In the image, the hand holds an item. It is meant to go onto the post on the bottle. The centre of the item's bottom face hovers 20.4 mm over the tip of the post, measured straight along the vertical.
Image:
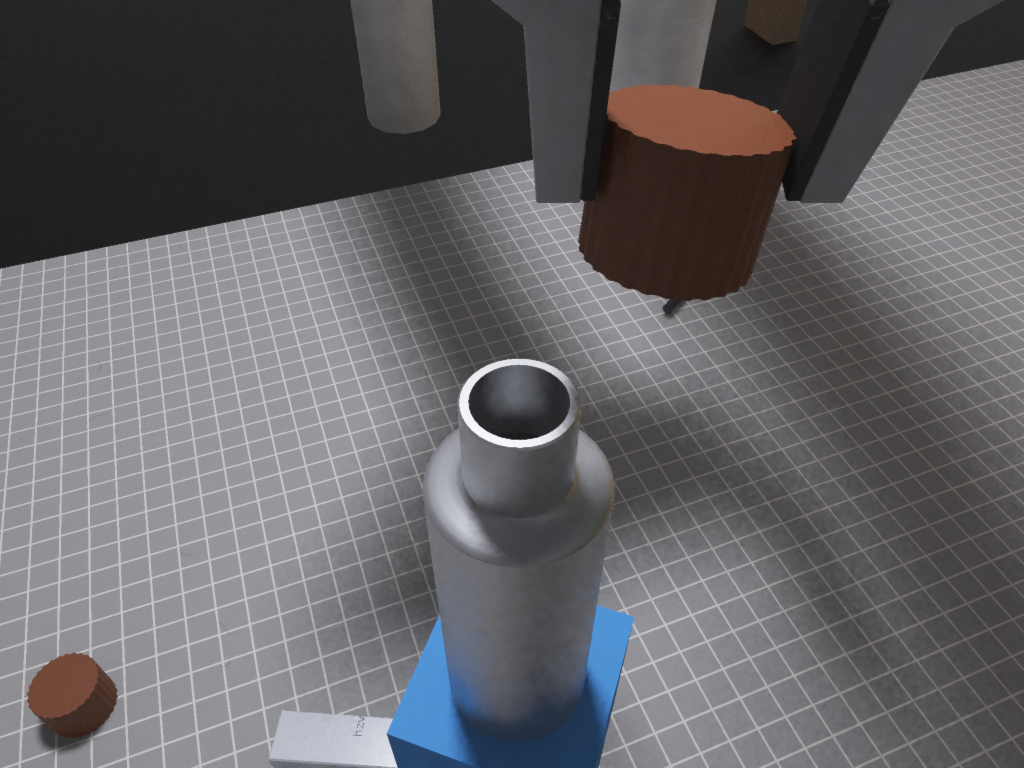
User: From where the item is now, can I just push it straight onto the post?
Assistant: No. Swing the item's top 4° left and 9° toward the camera, pivoting on its lower end. Move the item 19.6 mm left and 13.2 mm toward the camera. Then slide it straight on.
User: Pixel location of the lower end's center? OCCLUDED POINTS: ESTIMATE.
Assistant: (664,253)
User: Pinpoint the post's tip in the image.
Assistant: (519,400)
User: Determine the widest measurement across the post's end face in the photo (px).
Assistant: 124
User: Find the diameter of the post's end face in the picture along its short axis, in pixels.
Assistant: 91
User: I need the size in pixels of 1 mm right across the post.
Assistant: 6.4
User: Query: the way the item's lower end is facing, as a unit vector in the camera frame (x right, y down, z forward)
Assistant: [-0.09, 0.78, 0.62]
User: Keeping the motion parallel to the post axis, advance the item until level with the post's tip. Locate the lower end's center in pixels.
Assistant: (646,353)
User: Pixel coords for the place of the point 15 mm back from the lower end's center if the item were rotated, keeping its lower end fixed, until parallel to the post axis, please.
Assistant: (680,162)
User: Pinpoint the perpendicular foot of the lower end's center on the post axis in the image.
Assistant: (519,300)
